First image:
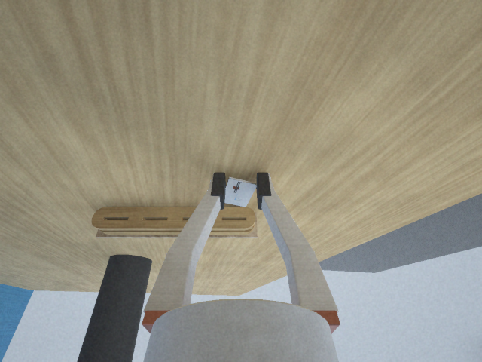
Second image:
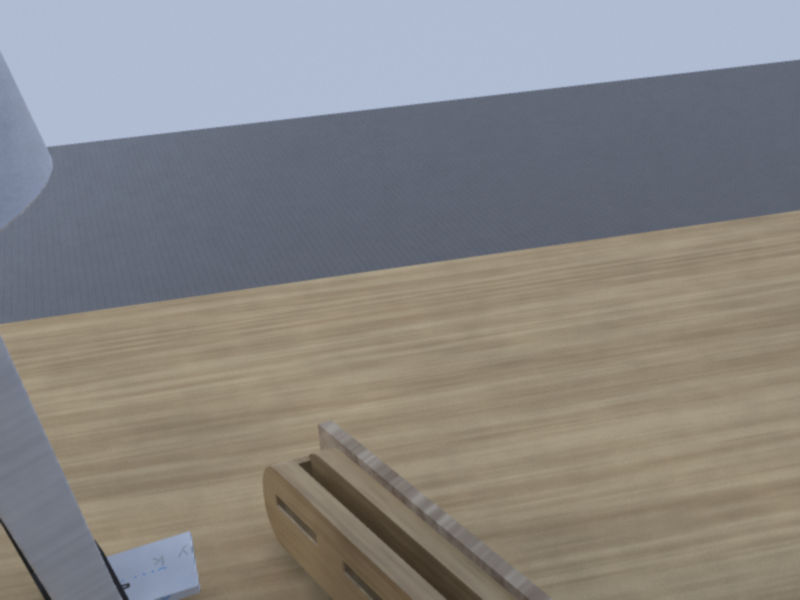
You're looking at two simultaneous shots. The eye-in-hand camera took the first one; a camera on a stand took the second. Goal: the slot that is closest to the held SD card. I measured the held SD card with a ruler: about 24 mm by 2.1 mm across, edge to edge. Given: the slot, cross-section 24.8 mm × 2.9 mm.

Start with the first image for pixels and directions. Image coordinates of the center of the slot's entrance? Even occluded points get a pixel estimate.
(234, 218)
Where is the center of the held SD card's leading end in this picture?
(233, 203)
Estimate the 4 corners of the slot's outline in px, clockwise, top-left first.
(222, 217), (246, 217), (246, 220), (221, 220)
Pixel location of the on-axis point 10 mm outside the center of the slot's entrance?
(233, 214)
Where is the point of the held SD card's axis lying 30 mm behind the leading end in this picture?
(242, 182)
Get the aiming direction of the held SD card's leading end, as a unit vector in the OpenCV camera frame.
[-0.29, 0.64, 0.71]
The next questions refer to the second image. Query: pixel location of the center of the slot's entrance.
(295, 519)
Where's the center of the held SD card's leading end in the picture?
(195, 560)
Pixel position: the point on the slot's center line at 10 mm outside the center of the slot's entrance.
(260, 530)
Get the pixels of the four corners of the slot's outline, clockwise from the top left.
(276, 495), (315, 534), (316, 544), (277, 505)
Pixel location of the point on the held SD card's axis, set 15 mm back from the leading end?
(137, 578)
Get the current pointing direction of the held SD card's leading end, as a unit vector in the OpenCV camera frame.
[0.95, -0.28, 0.11]
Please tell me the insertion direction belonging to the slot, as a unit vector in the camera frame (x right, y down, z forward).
[0.87, -0.22, 0.43]
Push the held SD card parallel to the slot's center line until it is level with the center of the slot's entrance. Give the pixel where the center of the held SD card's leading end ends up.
(296, 528)
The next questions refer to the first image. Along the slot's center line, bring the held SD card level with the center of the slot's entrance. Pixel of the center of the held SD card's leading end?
(234, 216)
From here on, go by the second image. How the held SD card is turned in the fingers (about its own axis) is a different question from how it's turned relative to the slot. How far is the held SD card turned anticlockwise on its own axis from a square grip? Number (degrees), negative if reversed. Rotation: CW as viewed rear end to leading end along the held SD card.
-2
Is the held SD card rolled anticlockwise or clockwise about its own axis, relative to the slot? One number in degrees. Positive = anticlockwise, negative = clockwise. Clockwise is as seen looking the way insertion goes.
-3
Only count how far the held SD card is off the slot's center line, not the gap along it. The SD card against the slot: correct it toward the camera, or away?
toward the camera
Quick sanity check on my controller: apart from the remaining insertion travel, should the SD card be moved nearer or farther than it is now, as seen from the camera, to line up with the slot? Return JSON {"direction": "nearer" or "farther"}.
{"direction": "nearer"}
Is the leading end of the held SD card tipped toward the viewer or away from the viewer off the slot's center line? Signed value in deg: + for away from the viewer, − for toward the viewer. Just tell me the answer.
-19
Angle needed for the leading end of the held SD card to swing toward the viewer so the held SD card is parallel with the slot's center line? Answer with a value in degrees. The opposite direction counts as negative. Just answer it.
-19
